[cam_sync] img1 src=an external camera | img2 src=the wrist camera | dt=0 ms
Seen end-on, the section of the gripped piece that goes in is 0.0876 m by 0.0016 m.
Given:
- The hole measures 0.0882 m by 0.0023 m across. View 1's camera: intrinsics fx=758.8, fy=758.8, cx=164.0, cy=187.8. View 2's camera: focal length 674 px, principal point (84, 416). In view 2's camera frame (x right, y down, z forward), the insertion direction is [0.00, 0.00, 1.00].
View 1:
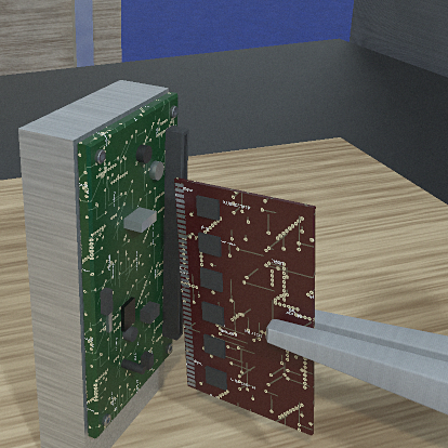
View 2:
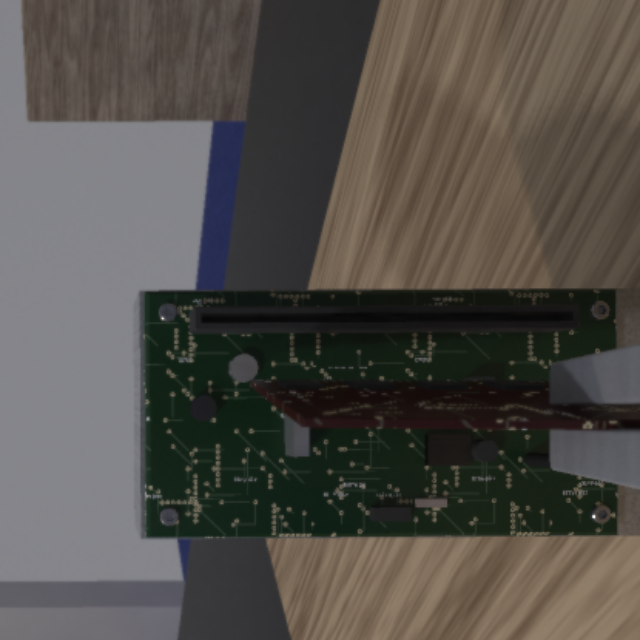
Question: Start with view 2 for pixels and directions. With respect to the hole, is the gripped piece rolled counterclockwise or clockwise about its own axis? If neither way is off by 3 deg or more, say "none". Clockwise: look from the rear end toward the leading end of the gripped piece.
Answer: none
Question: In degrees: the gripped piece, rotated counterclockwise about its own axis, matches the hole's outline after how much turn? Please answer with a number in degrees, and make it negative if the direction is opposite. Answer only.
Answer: 0
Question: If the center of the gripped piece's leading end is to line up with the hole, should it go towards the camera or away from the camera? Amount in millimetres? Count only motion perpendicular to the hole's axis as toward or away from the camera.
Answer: Towards, 6.8 mm
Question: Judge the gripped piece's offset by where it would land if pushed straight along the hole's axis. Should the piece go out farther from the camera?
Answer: No
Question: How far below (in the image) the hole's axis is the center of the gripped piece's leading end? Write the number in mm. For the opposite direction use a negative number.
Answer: 17.7
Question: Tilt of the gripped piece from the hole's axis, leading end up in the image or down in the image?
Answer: Up
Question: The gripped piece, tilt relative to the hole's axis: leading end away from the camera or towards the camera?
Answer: Away
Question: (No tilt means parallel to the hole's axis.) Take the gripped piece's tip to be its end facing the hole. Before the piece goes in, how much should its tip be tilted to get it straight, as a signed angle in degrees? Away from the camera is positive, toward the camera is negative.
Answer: -7°
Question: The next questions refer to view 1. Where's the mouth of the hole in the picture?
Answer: (183, 240)
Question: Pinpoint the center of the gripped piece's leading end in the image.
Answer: (182, 287)
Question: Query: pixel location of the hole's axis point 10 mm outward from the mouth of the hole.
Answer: (206, 246)
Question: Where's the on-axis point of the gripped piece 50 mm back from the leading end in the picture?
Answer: (302, 324)
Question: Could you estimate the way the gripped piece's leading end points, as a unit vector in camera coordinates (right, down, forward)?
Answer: [-0.79, -0.17, 0.58]
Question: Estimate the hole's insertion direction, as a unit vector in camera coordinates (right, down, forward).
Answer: [-0.88, -0.21, 0.42]
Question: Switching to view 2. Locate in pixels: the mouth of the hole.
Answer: (387, 317)
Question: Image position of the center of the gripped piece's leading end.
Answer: (448, 383)
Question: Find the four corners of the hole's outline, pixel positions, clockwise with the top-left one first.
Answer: (207, 313), (567, 311), (567, 321), (207, 322)
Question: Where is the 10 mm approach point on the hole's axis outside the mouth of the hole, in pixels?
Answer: (407, 310)
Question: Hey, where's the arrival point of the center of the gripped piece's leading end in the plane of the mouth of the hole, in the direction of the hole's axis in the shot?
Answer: (430, 385)
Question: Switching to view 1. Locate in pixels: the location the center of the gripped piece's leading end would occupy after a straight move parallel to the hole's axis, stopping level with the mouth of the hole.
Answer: (163, 281)
